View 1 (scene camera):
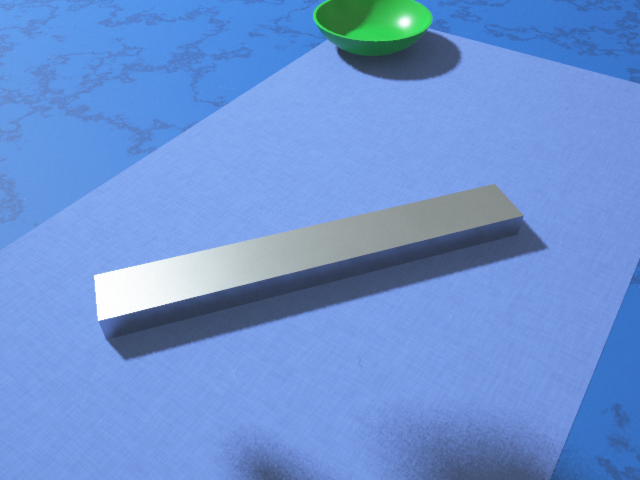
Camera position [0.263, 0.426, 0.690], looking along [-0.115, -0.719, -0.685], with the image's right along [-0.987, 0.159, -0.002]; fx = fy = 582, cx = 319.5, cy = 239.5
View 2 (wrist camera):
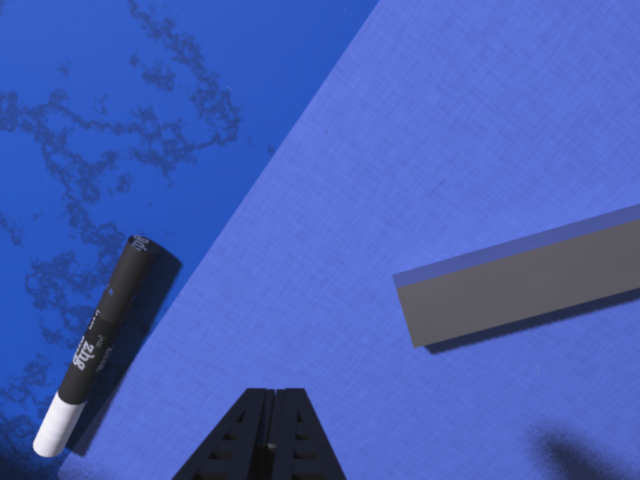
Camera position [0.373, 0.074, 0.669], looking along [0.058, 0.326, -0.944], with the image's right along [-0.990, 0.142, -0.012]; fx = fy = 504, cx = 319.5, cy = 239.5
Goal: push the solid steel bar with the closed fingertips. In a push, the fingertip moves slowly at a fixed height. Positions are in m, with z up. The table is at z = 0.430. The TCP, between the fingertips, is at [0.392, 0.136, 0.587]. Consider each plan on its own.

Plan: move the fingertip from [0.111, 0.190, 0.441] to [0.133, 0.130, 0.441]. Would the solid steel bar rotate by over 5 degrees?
Yes.

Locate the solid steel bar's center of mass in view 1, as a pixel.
[320, 253]

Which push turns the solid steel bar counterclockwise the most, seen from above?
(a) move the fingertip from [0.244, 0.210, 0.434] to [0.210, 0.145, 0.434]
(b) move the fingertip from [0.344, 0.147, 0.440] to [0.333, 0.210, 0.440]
(b)

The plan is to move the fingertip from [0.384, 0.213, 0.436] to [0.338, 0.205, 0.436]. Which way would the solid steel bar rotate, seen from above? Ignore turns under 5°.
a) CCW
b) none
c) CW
b

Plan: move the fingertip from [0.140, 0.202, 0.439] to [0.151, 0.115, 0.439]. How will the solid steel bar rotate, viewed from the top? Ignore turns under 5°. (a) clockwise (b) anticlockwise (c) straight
b

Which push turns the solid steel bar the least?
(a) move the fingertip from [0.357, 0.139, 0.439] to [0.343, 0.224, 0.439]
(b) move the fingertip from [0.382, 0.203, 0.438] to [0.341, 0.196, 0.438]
(b)
